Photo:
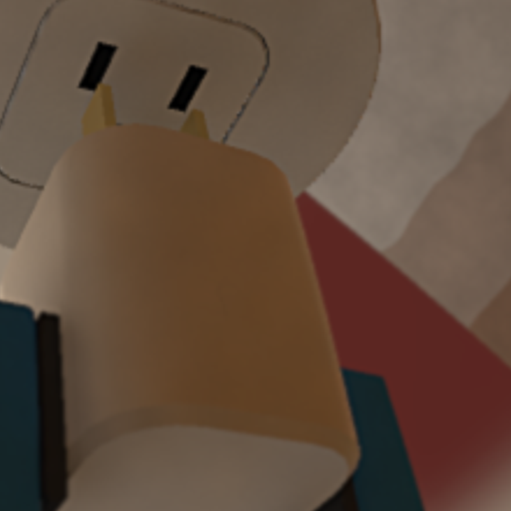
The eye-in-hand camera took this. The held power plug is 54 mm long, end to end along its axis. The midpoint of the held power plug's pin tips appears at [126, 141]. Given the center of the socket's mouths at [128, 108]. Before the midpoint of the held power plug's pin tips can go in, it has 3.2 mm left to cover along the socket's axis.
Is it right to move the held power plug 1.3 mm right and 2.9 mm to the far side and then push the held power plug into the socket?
No. That move goes the wrong way. Tilt the held power plug's tail end 4 degrees right, pivoting on its tip. Shift the held power plug 1.3 mm right and 2.9 mm to the near side. Then slide it straight in.
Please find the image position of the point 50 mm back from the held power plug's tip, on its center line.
[170, 486]
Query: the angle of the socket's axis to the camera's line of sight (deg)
40 degrees
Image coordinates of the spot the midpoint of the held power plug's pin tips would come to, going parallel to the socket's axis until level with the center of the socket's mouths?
[122, 126]
